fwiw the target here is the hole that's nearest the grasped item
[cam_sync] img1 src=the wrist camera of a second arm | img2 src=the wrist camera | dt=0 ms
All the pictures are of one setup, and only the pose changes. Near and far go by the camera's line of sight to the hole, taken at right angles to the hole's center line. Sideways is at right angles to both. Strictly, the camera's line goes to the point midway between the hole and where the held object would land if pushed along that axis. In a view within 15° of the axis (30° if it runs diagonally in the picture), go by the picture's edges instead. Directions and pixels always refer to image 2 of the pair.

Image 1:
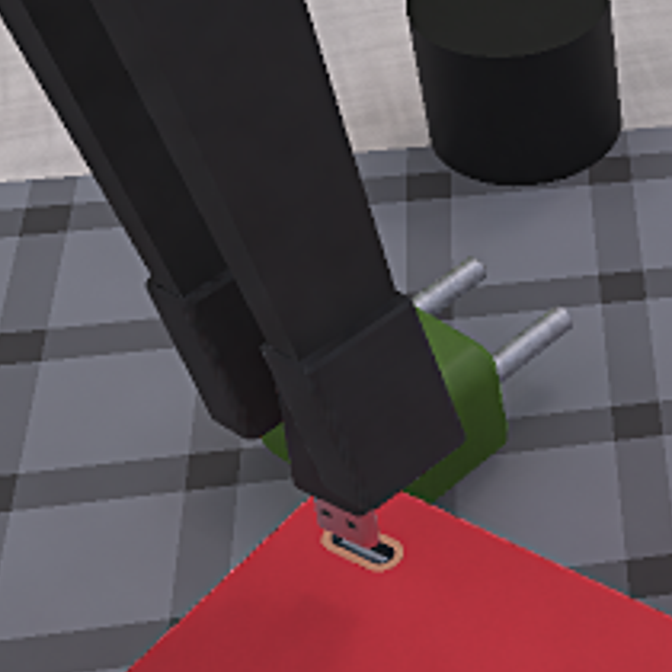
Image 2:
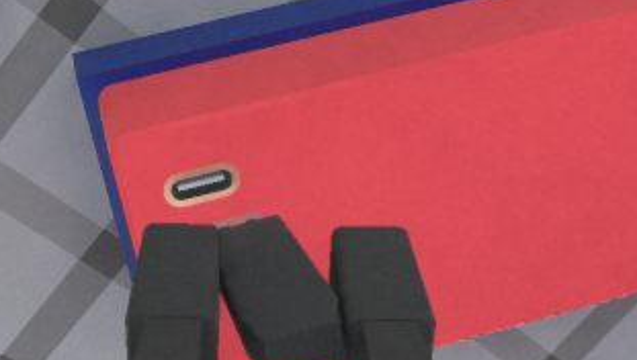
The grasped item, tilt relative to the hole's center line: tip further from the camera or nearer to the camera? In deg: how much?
further, 5°

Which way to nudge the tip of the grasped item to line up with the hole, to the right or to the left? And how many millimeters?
left, 1.9 mm

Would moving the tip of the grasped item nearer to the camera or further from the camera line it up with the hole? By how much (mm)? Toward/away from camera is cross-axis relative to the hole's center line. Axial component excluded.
nearer, 4.0 mm

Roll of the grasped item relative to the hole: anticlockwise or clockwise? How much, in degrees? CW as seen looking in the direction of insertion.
anticlockwise, 1°
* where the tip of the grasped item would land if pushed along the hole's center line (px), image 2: (225, 203)

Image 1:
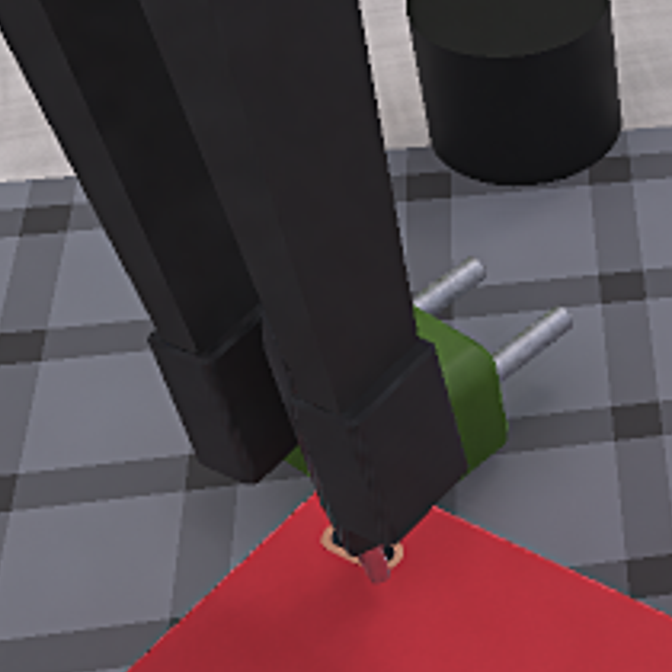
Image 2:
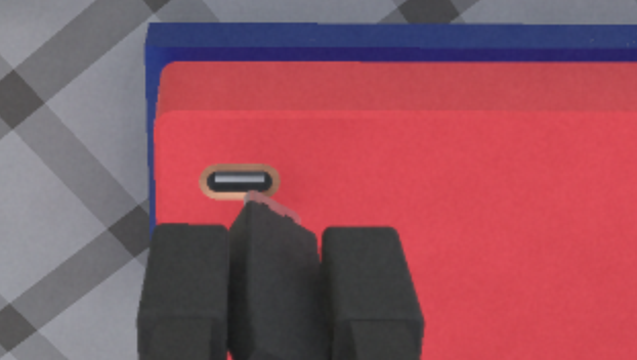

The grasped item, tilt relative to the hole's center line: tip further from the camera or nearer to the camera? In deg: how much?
nearer, 1°

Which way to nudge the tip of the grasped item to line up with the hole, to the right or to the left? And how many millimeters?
left, 3.8 mm

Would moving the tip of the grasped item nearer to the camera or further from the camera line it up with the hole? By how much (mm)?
nearer, 3.3 mm

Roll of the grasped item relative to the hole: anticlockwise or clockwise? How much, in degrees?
clockwise, 30°
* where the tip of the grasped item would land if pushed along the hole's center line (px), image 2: (270, 200)

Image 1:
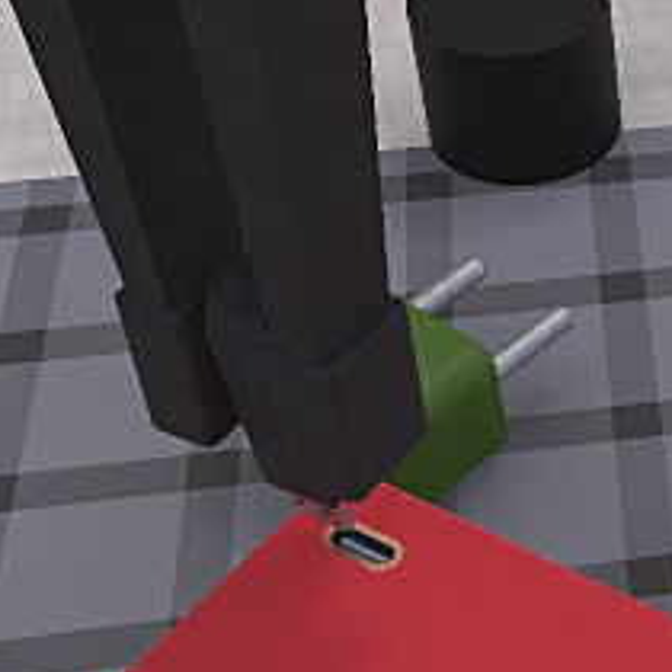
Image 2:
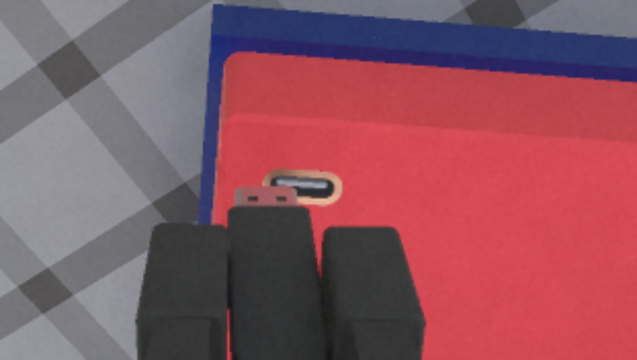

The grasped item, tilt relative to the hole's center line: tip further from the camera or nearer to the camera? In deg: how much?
nearer, 5°

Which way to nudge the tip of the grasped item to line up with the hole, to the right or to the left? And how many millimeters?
right, 4.9 mm

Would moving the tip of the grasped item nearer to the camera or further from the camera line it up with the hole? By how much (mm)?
further, 1.0 mm

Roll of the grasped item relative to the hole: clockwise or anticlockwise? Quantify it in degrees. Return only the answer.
anticlockwise, 4°
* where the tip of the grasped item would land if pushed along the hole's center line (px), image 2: (265, 184)
